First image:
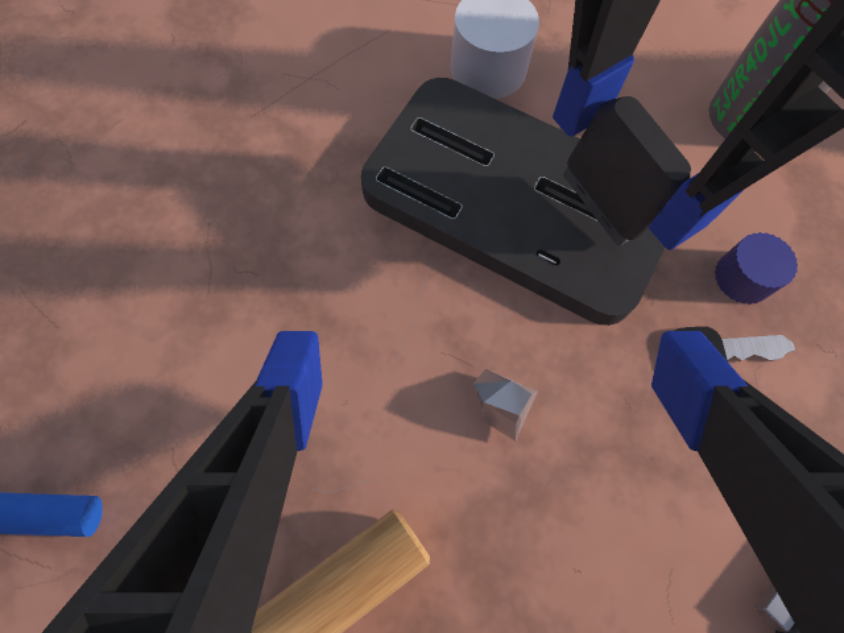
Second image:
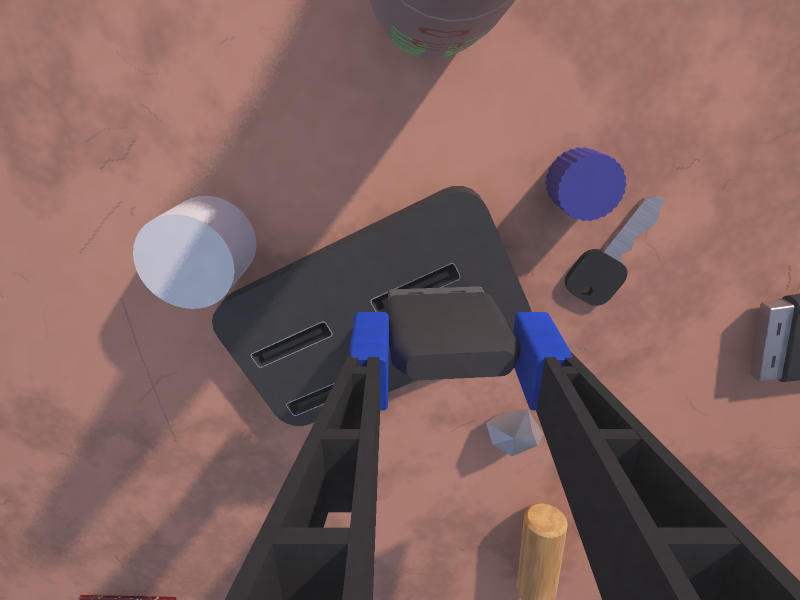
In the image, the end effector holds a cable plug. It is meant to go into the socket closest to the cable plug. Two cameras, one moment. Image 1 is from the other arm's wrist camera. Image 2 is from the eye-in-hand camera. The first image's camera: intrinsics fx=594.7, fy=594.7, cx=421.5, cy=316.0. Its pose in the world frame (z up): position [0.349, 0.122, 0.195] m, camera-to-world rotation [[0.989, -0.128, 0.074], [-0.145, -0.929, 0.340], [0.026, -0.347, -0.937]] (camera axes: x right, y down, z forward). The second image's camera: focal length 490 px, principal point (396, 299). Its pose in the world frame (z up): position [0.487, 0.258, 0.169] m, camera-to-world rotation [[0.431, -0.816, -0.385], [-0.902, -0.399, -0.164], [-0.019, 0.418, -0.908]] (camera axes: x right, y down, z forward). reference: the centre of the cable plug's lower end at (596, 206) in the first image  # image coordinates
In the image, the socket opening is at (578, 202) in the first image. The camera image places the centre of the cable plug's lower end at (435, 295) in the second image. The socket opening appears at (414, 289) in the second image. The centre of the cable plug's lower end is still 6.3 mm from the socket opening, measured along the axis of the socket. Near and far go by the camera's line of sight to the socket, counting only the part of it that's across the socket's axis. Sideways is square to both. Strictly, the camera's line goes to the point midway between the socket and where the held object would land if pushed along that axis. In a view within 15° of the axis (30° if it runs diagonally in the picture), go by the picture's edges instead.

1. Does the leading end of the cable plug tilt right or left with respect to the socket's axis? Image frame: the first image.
left
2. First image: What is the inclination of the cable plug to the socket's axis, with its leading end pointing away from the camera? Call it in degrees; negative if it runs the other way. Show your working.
If it were straight, the cable plug would be seen about 35° from end-on
It's seen about 32° from end-on
Its rear end leans 35 - 32 = 3° towards the camera, so its leading end points away from the camera
=> 3
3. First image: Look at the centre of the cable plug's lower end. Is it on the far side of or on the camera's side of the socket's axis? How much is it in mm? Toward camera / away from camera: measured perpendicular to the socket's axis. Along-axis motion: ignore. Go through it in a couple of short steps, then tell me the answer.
The first image: leading end at (596, 206), socket at (578, 202)
The second image: leading end at (435, 295), socket at (414, 289)
Let g be the gap along the axis, d the offset away from the first image's camera, and s the offset to the right in the first image
s ≈ 6.3 mm
In the first image it looks 1.3 mm out along the axis: 0.57 g + 0.82 d - 0.02 s = 1.3
In the second image it looks 2.4 mm out along the axis: 0.4 g - 0.84 d - 0.36 s = 2.4
Solving: g = 6.2 mm, d = -2.6 mm
=> camera's side, 2.6 mm
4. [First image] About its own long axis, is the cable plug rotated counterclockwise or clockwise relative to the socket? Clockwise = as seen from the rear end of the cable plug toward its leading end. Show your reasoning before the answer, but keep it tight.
Across its leading end, its midline runs from (568, 170) to (624, 243)
Matched to the socket, that would run from (555, 184) to (637, 228)
So it's rolled about 27° clockwise
=> clockwise
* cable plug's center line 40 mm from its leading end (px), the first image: (646, 144)
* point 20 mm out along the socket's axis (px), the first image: (594, 170)
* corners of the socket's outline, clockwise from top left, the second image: (370, 300), (453, 262), (460, 278), (378, 314)
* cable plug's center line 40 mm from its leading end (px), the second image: (458, 358)
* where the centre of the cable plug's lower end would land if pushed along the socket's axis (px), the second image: (434, 288)
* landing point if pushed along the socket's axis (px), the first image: (591, 215)
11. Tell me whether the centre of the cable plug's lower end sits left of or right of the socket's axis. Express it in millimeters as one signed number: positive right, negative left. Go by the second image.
6.8
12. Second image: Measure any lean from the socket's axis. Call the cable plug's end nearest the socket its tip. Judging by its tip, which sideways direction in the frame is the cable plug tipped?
Left
